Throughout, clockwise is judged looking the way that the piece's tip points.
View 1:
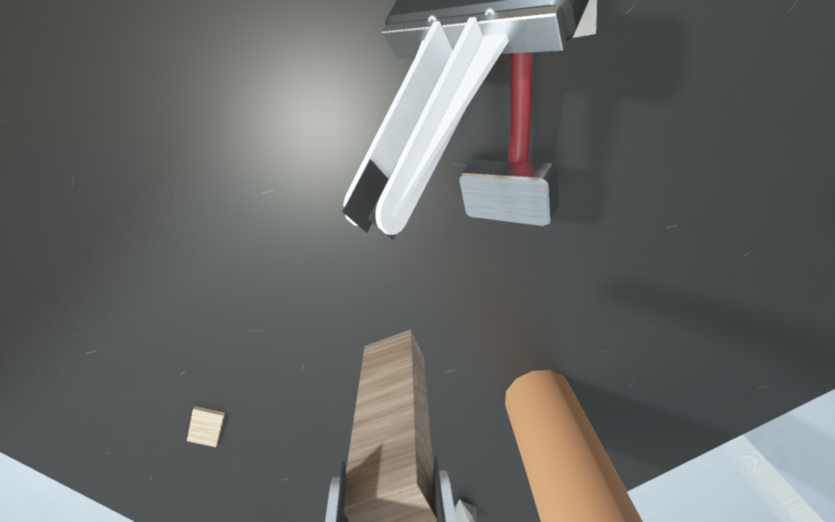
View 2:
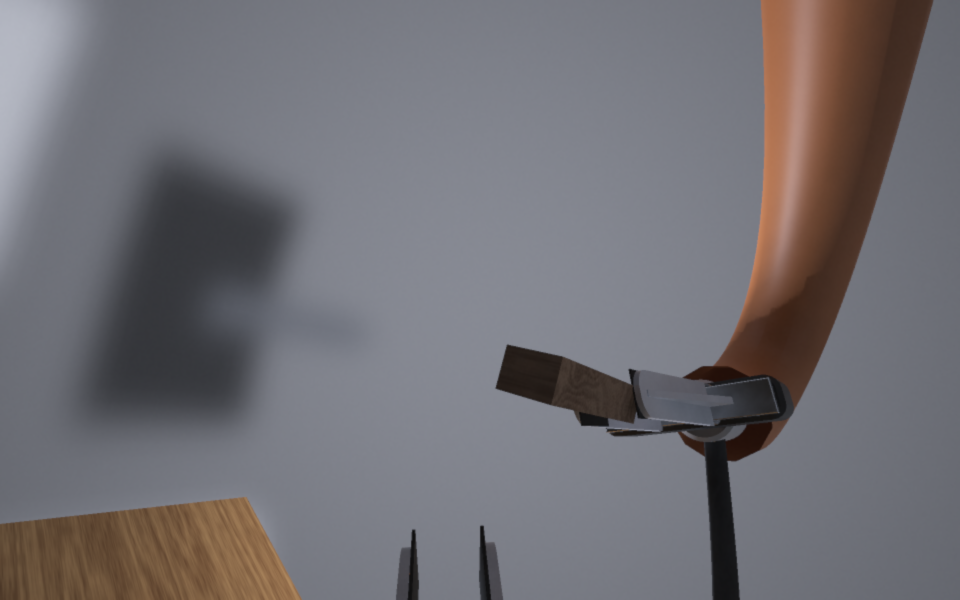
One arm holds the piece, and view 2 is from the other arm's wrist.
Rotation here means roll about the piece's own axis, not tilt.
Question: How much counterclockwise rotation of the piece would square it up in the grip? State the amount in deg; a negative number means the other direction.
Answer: -22
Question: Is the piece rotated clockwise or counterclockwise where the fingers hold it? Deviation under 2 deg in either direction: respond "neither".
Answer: counterclockwise
